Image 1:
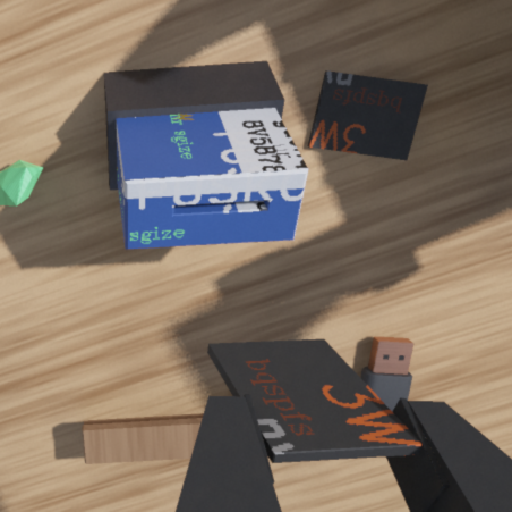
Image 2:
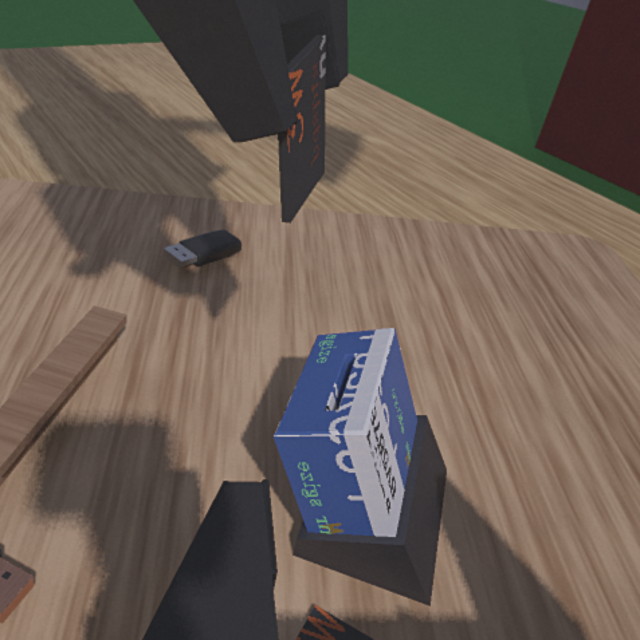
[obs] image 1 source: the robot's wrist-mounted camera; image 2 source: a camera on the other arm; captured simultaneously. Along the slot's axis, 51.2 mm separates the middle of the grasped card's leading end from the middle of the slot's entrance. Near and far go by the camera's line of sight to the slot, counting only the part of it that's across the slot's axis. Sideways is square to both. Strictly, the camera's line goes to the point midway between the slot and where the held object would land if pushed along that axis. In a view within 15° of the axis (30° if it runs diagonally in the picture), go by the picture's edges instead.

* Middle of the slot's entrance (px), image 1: (220, 207)
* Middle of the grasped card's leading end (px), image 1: (265, 345)
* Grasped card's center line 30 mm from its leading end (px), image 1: (341, 445)
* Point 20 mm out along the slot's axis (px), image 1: (236, 256)
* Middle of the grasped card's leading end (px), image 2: (304, 196)
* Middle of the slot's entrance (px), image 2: (341, 380)
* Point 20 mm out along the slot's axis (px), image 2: (322, 315)
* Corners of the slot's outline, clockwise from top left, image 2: (345, 354), (356, 354), (337, 409), (326, 409)
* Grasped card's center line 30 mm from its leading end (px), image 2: (301, 64)
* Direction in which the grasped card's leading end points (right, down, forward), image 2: [0.12, 0.76, 0.63]
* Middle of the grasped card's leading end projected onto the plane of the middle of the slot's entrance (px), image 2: (355, 377)
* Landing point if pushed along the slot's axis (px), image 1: (218, 197)
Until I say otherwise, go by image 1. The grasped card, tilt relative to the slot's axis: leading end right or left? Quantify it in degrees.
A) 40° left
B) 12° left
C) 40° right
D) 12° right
B
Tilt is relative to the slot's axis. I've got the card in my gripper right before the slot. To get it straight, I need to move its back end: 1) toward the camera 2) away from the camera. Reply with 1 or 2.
2
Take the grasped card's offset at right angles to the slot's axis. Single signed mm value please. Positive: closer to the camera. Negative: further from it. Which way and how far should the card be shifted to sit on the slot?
-3.5
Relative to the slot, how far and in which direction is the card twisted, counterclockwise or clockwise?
It's twisted 6° clockwise.
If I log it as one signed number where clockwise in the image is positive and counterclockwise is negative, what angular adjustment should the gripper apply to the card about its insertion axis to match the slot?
-6°
